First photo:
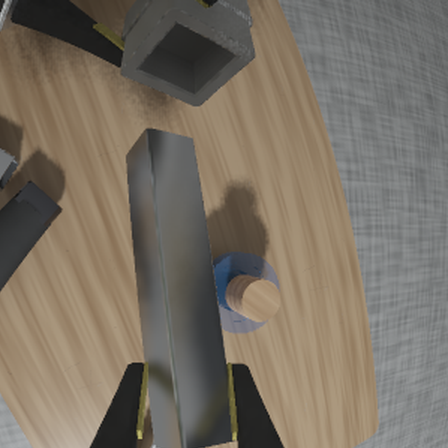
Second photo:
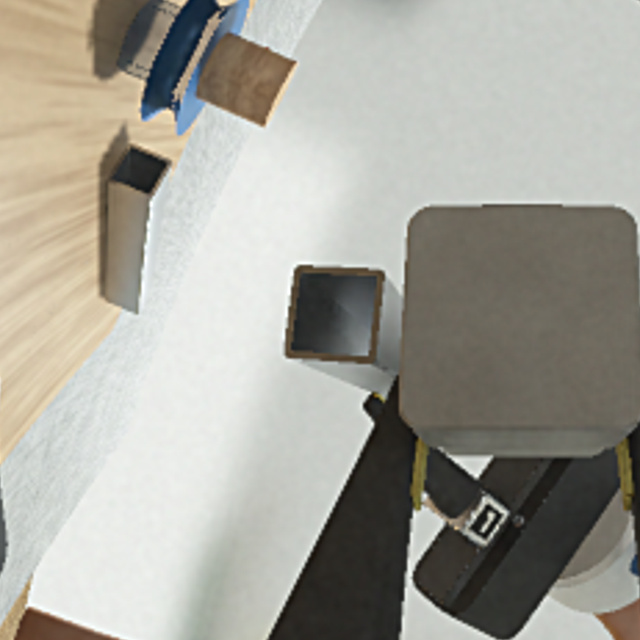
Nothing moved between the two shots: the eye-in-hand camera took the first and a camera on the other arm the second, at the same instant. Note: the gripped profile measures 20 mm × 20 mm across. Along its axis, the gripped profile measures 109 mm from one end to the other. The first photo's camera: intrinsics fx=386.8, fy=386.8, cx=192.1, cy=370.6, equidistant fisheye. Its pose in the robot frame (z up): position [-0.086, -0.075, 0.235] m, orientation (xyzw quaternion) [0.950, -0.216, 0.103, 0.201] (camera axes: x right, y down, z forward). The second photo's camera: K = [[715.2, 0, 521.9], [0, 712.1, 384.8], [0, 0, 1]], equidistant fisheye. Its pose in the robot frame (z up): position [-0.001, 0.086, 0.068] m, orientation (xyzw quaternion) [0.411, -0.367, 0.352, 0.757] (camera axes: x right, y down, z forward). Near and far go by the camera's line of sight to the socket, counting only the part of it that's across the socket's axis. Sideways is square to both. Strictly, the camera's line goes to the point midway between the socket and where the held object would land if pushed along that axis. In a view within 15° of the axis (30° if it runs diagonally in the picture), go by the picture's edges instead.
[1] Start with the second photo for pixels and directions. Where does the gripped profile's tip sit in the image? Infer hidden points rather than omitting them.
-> (333, 313)

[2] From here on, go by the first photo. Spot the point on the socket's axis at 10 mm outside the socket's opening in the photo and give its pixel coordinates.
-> (187, 81)

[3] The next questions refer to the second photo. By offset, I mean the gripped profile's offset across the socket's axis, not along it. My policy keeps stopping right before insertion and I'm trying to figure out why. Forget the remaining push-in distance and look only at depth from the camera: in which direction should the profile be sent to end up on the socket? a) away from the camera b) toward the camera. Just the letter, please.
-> b

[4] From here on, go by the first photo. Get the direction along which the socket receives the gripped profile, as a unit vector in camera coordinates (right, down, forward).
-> [-0.02, -0.99, 0.14]

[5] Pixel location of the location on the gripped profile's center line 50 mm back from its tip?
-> (172, 266)

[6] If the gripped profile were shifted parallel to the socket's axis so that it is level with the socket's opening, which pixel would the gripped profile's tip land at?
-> (159, 143)

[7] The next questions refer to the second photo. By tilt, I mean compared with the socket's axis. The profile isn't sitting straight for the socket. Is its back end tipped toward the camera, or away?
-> Away

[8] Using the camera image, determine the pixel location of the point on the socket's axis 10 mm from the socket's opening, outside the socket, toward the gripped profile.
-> (522, 388)

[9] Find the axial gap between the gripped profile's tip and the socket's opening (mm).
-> 2.3 mm

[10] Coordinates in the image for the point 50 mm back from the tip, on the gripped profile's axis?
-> (379, 348)

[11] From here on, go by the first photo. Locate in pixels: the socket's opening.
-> (186, 62)

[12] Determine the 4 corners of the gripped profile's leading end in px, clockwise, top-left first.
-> (146, 127), (194, 138), (169, 165), (124, 157)

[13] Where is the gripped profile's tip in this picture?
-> (158, 147)

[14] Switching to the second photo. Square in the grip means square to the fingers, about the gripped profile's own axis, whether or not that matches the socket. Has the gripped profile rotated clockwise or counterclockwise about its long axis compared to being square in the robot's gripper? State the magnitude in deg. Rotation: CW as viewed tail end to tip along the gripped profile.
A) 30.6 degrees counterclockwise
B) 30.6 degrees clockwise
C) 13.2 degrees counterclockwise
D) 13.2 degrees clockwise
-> B

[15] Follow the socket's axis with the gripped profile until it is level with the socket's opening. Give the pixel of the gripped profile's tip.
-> (330, 309)

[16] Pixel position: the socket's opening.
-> (522, 377)

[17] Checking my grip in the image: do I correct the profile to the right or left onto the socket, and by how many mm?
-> Right, 28.6 mm

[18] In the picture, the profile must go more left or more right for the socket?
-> More right

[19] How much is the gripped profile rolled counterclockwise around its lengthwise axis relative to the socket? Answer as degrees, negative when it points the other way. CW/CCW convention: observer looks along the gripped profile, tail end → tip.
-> +4.4

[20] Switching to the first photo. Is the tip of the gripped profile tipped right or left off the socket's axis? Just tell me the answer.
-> Left

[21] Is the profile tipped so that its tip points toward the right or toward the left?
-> Its tip points toward the left.
